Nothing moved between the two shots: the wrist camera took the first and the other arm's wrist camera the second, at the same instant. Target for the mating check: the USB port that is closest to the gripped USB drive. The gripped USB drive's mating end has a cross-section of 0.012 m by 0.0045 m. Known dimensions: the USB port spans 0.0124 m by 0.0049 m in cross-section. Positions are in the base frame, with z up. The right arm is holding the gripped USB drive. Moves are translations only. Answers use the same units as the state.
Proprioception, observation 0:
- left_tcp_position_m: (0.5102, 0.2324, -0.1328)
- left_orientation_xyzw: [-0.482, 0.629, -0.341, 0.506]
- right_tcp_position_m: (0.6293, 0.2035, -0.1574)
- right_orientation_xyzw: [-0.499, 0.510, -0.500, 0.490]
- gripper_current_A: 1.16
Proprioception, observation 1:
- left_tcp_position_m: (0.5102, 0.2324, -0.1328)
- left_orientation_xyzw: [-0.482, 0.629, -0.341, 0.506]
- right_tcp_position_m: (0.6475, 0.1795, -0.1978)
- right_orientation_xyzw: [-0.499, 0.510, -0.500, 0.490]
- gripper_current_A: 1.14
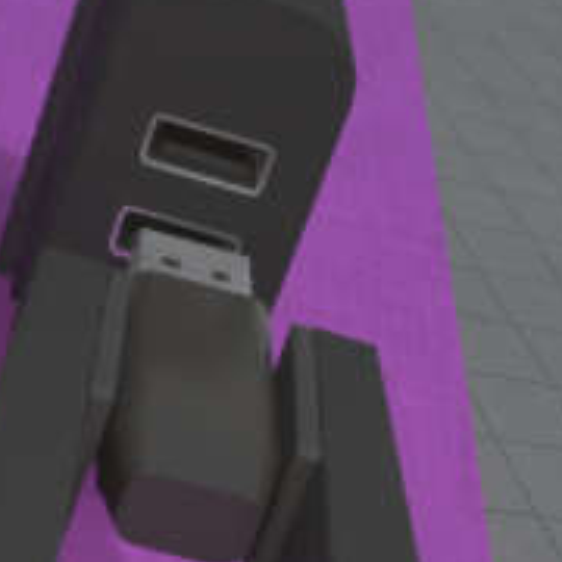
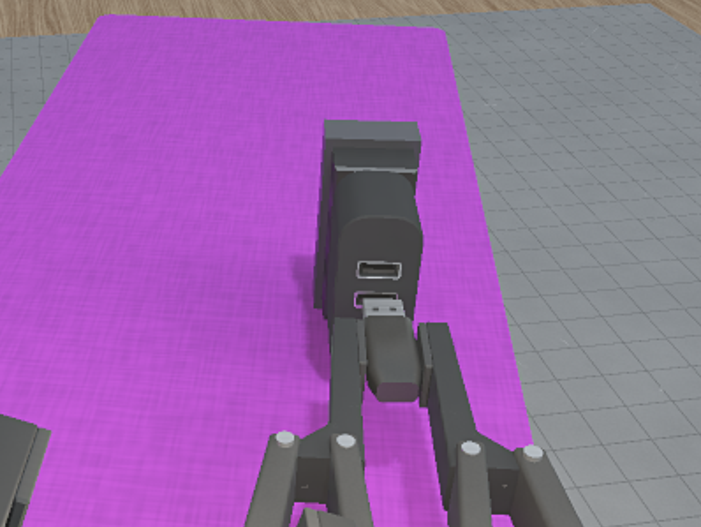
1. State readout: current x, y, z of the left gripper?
(0.5102, 0.2324, -0.1328)
